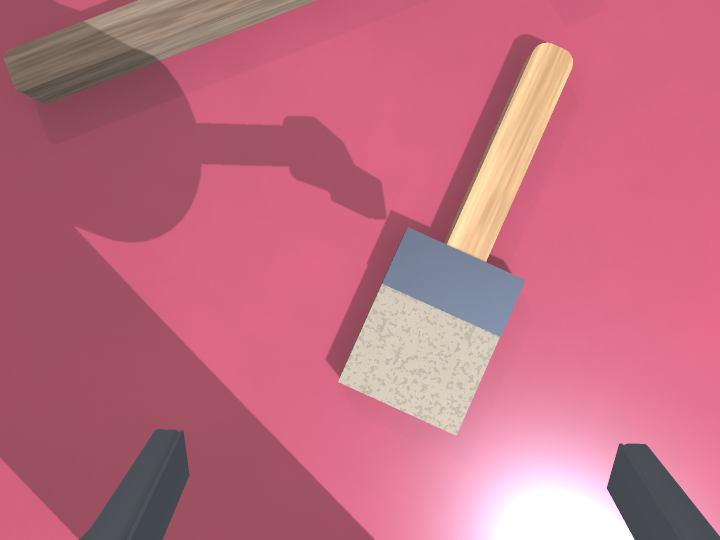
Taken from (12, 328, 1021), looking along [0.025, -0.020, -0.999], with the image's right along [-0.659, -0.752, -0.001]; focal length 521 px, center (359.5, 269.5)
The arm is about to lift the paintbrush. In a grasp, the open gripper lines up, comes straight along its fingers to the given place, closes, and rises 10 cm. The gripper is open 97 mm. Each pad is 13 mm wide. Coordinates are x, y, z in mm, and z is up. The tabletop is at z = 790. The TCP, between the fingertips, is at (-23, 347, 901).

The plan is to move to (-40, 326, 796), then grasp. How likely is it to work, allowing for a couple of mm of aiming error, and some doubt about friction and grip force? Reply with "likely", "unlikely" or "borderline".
likely

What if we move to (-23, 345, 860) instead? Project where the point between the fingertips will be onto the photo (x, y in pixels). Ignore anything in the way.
(395, 410)

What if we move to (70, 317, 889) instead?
(243, 88)

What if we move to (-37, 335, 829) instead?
(435, 400)

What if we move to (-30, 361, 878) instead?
(370, 484)
